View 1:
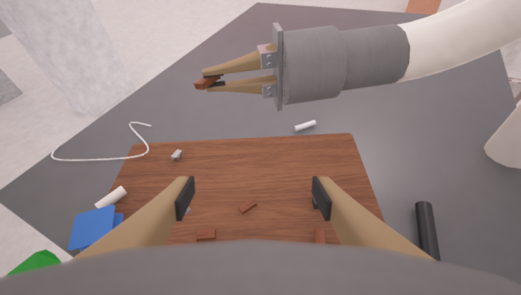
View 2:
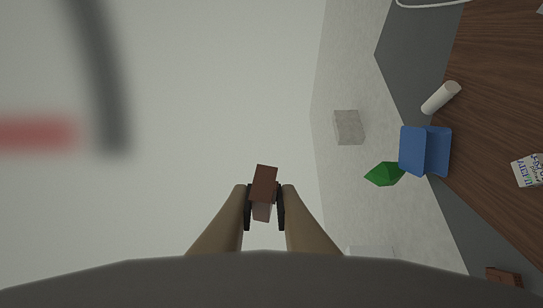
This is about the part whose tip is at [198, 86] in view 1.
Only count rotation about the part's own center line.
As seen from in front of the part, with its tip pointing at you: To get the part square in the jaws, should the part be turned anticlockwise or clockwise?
Clockwise
